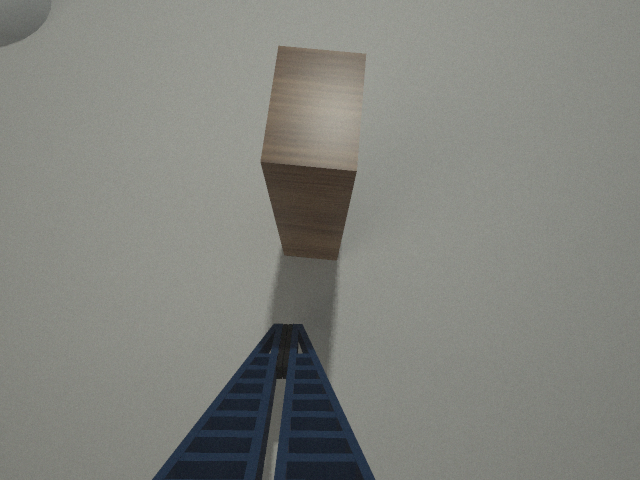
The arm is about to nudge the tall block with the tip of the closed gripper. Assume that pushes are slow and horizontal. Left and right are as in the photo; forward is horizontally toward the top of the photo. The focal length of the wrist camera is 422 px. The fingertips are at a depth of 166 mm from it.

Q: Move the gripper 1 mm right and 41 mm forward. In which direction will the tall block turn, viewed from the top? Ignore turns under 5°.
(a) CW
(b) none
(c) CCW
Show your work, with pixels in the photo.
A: The push goes from [288, 329] to [292, 231].
In the photo, it goes mostly up.
The center of mass is at [315, 179]. Projected to the push's height, it's at [314, 213].
The push's line passes left of the center of mass.
Pushing up, left of the center of mass, turns it clockwise.
Answer: a

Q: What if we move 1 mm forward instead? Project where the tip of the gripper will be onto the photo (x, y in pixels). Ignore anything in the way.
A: [288, 328]

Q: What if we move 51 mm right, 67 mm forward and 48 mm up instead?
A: [439, 112]

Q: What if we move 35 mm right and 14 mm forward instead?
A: [376, 294]
